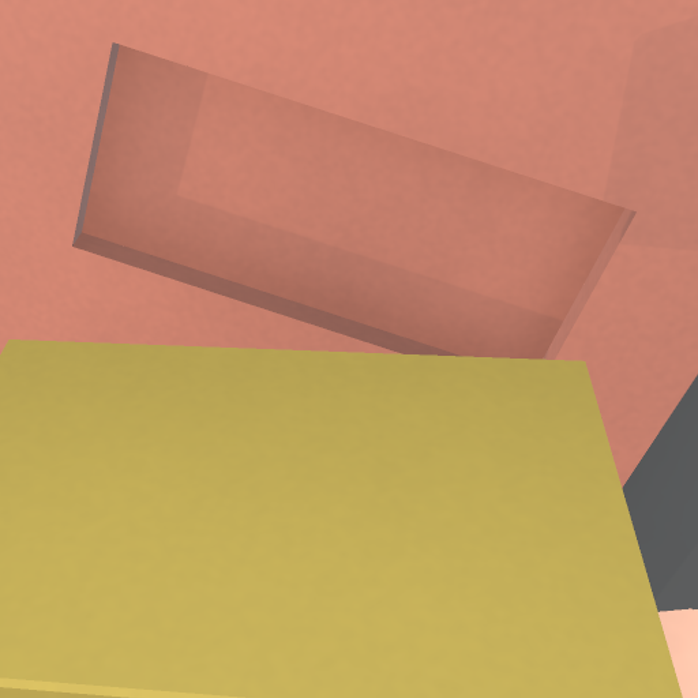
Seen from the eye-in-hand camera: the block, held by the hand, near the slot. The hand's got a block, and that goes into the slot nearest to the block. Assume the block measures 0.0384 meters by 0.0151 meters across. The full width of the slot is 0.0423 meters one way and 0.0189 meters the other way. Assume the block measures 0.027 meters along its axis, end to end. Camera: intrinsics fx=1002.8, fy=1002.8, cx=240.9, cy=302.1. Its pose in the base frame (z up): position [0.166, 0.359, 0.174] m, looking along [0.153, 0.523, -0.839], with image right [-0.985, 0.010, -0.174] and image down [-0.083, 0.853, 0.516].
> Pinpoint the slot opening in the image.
[336, 230]
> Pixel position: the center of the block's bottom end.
[288, 435]
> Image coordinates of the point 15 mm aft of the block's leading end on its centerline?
[267, 600]
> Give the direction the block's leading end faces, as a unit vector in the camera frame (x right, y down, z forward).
[0.12, -0.53, 0.84]
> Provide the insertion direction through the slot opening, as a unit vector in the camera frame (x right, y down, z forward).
[0.17, -0.52, 0.84]
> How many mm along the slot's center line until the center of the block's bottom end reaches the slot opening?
17.9 mm
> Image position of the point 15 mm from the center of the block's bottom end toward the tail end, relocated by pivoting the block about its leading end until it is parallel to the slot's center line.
[254, 596]
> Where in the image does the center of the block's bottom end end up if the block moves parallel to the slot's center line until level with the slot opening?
[316, 304]
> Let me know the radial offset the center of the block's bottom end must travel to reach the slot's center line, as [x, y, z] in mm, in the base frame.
[-1.4, -7.3, 0.0]
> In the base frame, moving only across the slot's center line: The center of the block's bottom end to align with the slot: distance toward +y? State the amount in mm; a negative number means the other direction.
-7.3
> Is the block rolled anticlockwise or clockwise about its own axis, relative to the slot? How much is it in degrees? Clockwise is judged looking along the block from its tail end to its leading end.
17.2° anticlockwise
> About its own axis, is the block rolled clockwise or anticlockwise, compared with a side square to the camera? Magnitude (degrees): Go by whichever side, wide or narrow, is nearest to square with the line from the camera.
6.3° anticlockwise
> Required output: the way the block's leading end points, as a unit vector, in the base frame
[0.05, -0.01, -1.00]
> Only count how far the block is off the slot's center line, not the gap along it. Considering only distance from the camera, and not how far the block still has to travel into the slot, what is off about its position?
It is too far from the camera
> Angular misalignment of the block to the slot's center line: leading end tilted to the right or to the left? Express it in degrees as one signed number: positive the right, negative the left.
-3.1
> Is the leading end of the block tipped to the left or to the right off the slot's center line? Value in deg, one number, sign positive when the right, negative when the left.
-3.1
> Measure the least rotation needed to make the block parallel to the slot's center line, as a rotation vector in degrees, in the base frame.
[1, 3, 0]
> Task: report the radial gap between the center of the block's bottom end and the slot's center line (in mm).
7.4
